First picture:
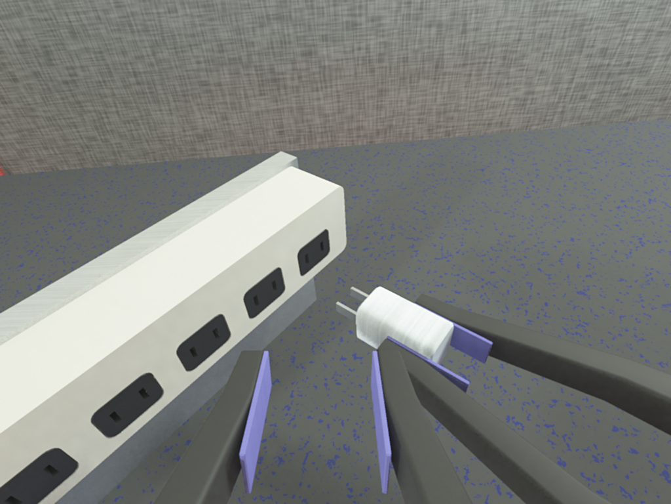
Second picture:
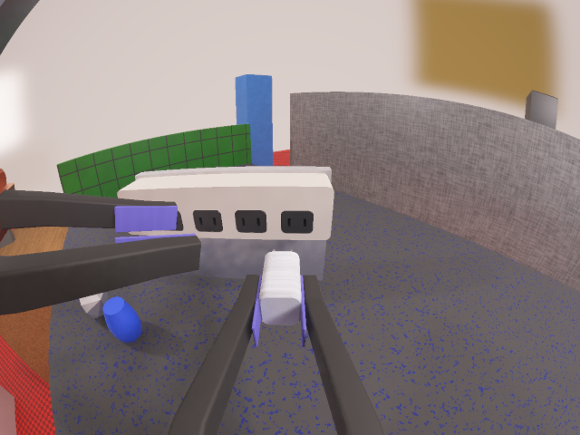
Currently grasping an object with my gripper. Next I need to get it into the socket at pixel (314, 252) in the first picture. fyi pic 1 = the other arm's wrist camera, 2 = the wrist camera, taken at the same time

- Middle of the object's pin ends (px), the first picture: (344, 298)
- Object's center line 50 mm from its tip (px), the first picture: (429, 345)
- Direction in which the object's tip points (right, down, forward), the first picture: [-0.78, -0.38, 0.49]
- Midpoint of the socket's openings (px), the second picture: (297, 222)
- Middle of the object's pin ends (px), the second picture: (282, 252)
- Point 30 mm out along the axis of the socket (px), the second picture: (297, 242)
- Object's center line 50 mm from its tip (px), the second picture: (280, 304)
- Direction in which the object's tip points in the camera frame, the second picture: [0.00, -0.44, 0.90]
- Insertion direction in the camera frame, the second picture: [0.02, -0.44, 0.90]
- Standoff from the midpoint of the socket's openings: 28.8 mm
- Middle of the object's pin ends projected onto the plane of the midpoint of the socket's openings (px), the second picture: (284, 232)
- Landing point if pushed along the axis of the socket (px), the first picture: (304, 275)
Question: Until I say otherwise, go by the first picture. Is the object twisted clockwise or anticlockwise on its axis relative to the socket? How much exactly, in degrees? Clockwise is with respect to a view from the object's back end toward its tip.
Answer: 0 degrees
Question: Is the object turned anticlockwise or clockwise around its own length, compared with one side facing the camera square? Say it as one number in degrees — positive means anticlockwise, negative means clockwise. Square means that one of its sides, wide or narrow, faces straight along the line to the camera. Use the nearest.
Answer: -34
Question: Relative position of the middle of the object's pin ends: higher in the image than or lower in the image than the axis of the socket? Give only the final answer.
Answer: Lower
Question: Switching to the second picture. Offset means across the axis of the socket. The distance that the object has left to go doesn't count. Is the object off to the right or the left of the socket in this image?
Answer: The left
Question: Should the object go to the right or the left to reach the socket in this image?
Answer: The right
